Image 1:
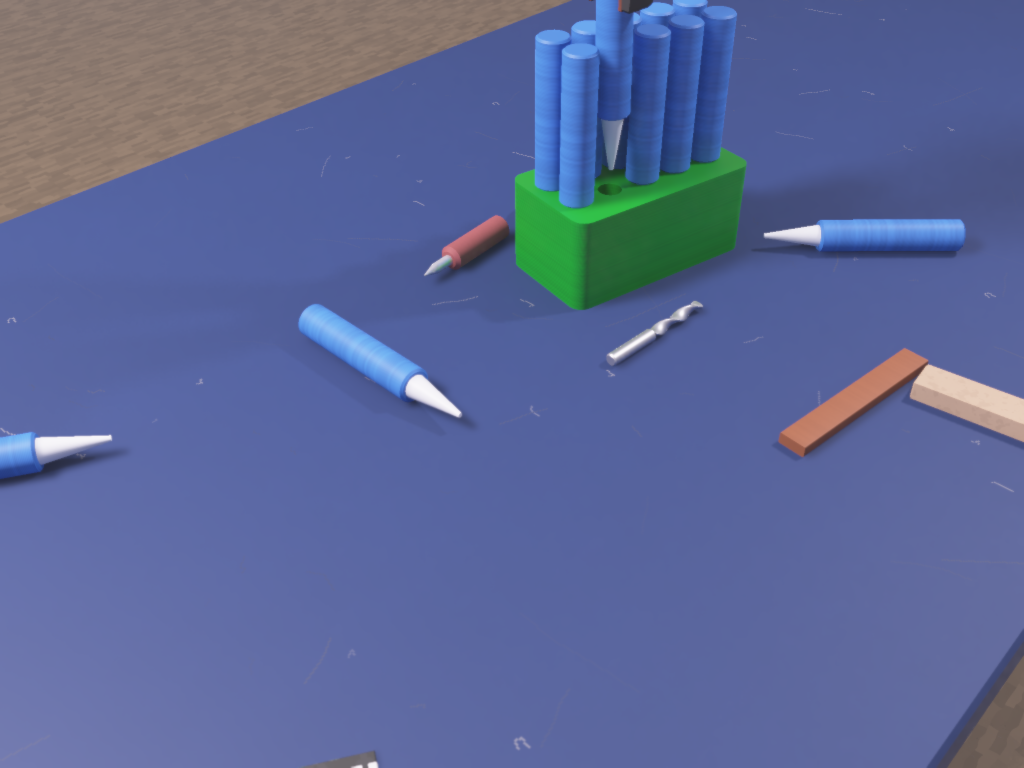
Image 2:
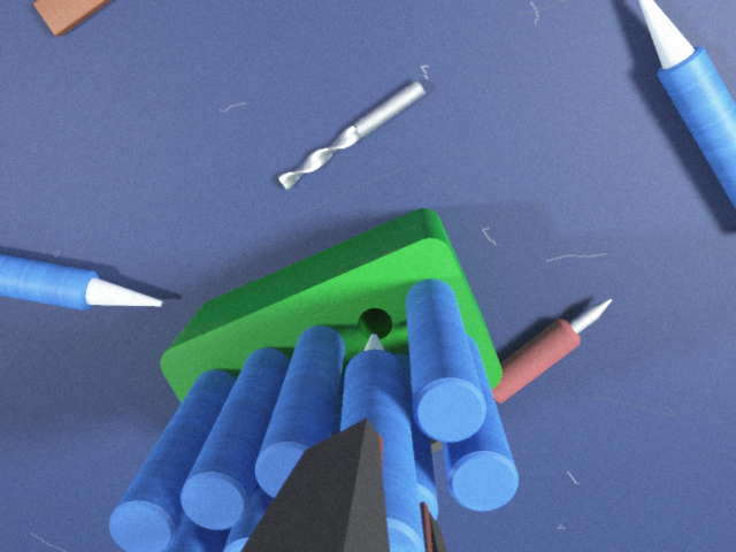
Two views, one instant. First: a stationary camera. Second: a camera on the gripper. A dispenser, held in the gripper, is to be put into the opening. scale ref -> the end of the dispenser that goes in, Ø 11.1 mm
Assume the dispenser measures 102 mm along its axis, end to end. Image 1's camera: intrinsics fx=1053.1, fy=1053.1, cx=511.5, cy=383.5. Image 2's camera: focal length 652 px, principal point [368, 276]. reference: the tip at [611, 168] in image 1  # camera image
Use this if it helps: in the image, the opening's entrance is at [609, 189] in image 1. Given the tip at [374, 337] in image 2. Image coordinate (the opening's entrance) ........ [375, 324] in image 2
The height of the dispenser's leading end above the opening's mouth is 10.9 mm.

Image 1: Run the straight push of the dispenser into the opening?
Yes. It's lined up and straight, so slide it straight in.
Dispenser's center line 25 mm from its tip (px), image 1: [612, 120]
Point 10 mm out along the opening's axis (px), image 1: [610, 170]
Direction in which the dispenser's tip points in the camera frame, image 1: [0.04, 0.77, 0.64]
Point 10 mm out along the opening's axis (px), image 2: [374, 335]
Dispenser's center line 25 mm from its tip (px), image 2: [374, 370]
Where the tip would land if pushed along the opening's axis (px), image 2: [374, 324]
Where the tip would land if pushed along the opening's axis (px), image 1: [609, 189]

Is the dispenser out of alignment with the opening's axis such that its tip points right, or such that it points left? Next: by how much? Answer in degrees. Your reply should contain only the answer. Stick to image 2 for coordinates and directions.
2° left

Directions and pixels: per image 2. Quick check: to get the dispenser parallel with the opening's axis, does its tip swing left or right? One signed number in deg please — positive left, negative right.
-2
